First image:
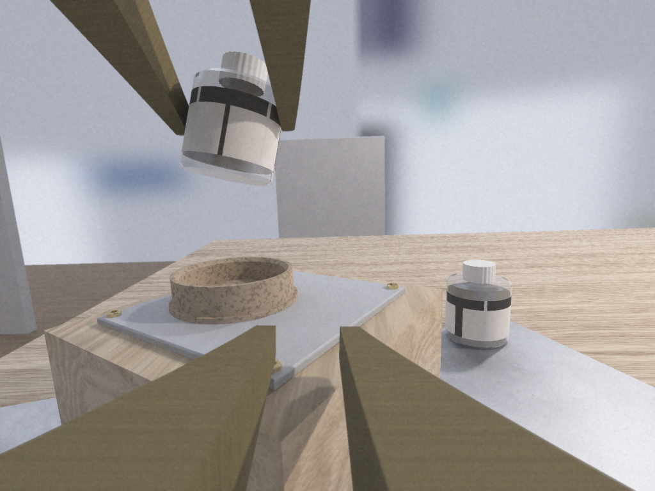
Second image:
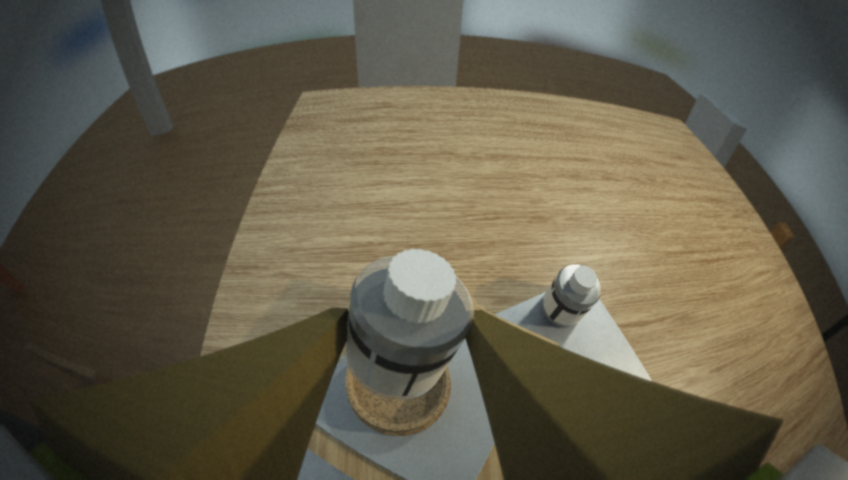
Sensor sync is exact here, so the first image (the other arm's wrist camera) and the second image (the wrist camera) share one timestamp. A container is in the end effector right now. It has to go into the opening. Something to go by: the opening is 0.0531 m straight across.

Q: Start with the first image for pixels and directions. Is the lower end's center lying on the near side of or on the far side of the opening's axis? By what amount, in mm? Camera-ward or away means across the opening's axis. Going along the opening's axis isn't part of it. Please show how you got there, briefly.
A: The first image: lower end at (226, 177), opening at (233, 269)
The second image: lower end at (394, 356), opening at (397, 379)
Let g be the gap along the axis, d the offset away from the first image's camera, and s the offset to the right in the first image
s ≈ 0.4 mm
In the first image it looks 45.5 mm out along the axis: 0.97 g + 0.24 d = 45.5
In the second image it looks 10.6 mm out along the axis: 0.25 g + 0.96 d + 0.14 s = 10.6
Solving: g = 47.2 mm, d = -1.3 mm
=> 1.3 mm to the near side

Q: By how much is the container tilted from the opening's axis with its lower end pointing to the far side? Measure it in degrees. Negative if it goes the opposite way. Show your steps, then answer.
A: If it were straight, the container would be seen about 90° from end-on
It's seen about 96° from end-on
Its upper end leans 96 - 90 = 6° to the far side, so its lower end points to the near side
=> -6

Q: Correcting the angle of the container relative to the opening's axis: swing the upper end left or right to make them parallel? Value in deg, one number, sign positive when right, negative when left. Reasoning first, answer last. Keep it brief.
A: Lower end at (226, 177)
50 mm back along its center line: (243, 75)
If it were straight, that would be at (217, 68)
The difference has a component of 25.9 px right
At about 2.16 px/mm, that's 25.9 / 2.16 = 12.0 mm
Its upper end leans asin(12.0 / 50) = 14° that way, so its lower end points left
=> -14

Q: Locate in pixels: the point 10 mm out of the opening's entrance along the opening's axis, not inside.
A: (231, 250)

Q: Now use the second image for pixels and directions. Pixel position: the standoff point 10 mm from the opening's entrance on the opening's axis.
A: (396, 374)

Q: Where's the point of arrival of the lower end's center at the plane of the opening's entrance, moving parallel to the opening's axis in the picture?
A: (398, 381)

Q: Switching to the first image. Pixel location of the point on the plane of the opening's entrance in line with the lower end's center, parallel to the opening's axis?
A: (234, 270)
